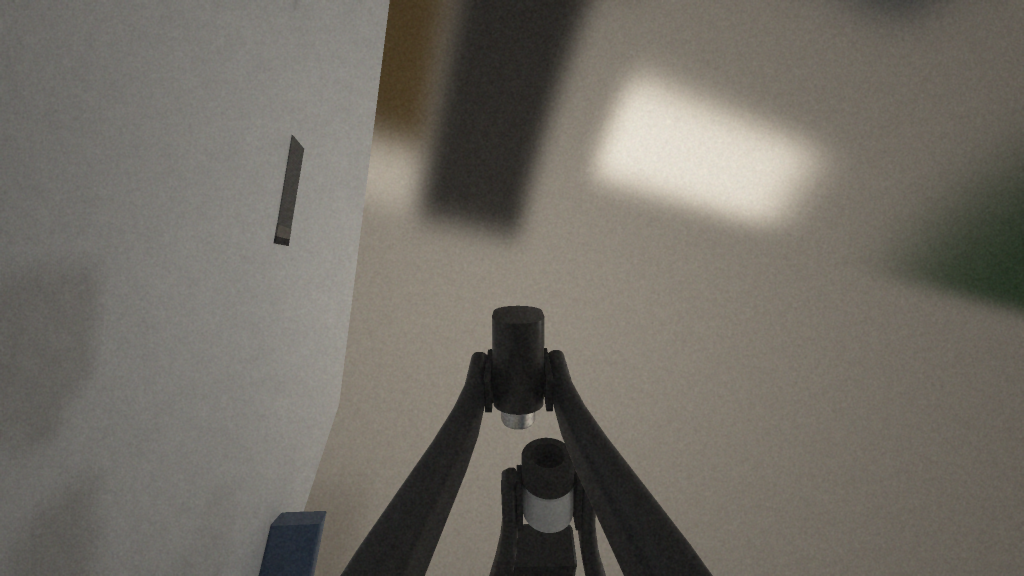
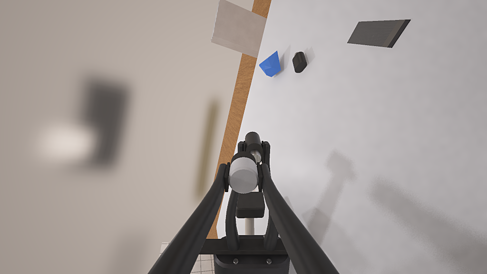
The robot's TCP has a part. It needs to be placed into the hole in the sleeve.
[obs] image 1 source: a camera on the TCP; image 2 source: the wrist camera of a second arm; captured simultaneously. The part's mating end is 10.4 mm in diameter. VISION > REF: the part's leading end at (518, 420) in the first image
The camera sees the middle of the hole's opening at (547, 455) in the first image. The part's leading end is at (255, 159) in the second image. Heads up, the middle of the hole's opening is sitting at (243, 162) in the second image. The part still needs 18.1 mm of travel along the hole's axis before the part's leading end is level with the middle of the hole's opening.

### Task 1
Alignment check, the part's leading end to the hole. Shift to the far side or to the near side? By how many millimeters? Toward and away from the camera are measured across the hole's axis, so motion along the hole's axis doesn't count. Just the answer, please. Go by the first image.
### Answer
far side, 6.5 mm
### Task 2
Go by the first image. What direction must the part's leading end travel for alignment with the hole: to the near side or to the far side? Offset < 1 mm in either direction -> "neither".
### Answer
far side
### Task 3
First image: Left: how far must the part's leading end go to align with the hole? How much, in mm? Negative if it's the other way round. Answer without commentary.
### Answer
-9.2
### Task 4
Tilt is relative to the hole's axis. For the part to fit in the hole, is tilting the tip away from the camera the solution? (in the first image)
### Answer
Yes
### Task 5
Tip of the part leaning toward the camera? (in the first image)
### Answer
Yes
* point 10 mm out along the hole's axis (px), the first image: (547, 429)
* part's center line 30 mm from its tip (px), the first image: (518, 324)
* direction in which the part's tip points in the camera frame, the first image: [0.01, 0.99, 0.16]
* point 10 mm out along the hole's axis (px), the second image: (243, 156)
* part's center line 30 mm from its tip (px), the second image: (252, 143)
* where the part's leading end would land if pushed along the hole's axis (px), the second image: (256, 170)
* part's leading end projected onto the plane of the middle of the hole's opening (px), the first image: (519, 469)
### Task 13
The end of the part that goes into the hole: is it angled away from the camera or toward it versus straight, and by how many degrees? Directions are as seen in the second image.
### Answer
Away from the camera, 7°
